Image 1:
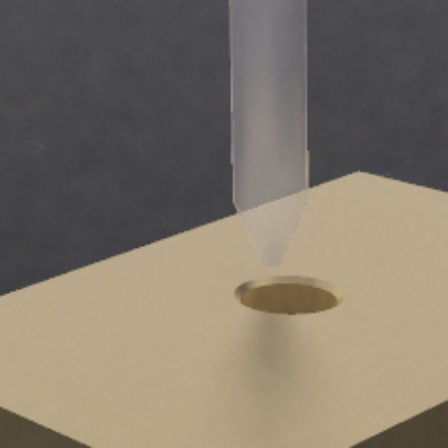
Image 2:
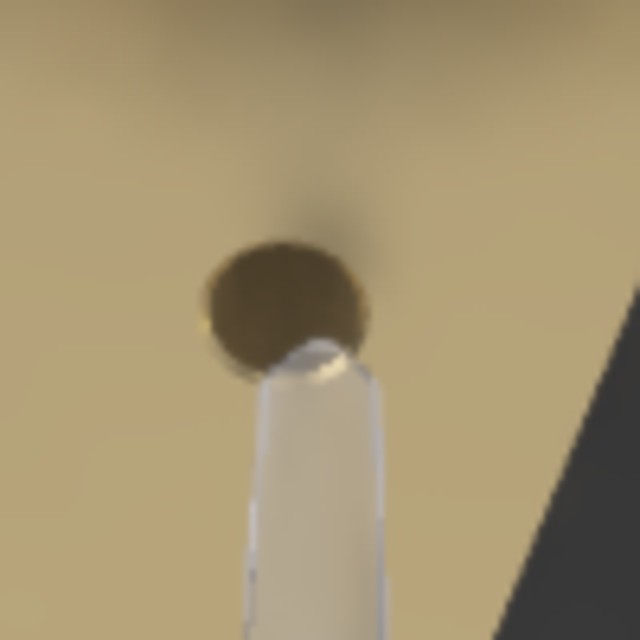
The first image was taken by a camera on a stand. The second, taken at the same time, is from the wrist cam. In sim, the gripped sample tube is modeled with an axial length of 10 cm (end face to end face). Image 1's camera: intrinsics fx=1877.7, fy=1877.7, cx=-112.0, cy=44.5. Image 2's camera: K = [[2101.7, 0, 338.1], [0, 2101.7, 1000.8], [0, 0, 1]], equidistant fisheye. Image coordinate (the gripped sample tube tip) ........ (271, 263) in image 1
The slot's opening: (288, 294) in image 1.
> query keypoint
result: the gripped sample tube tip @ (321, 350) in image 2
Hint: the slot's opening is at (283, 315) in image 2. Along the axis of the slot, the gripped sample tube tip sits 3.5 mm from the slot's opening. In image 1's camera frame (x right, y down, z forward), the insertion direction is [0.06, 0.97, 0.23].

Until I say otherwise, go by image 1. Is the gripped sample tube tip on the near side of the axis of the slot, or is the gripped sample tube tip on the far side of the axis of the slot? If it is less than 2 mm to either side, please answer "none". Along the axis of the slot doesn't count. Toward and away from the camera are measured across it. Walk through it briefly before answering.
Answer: Image 1: leading end at (271, 263), slot at (288, 294)
Image 2: leading end at (321, 350), slot at (283, 315)
Let g be the gap along the axis, d the offset away from image 1's camera, and s the offset to the right in image 1
s ≈ -2.4 mm
In image 1 it looks 4.3 mm out along the axis: 0.93 g + 0.36 d = 4.3
In image 2 it looks 2.8 mm out along the axis: 0.47 g + 0.77 d + 0.43 s = 2.8
Solving: g = 3.5 mm, d = 2.8 mm
=> Far side
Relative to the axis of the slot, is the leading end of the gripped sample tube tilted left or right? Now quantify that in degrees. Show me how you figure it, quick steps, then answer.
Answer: Leading end at (271, 263)
30 mm back along its center line: (268, 56)
If it were straight, that would be at (269, 56)
The difference has a component of 0.7 px left
At about 7.45 px/mm, that's 0.7 / 7.45 = 0.1 mm
Its back end leans asin(0.1 / 30) = 0° that way
=> 0°
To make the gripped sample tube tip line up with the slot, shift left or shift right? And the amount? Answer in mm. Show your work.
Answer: Leading end at (271, 263), slot at (288, 294)
Gap along the axis ≈ 3.5 mm
Pushed straight in, it lands at (271, 286)
Its miss has a component of 17.3 px left
Scale that way ≈ 7.29 px/mm
Offset = 17.3 / 7.29 = 2.4 mm
=> 2.4 mm right
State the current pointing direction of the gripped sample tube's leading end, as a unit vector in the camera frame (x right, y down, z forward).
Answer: [0.06, 0.97, 0.22]
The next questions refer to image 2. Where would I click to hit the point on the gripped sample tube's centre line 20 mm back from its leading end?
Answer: (318, 472)
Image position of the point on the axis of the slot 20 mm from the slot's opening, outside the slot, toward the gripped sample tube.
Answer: (276, 432)
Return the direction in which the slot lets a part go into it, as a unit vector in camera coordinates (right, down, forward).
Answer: [0.01, -0.73, 0.68]
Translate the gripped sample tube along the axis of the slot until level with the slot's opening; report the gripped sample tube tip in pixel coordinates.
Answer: (322, 331)
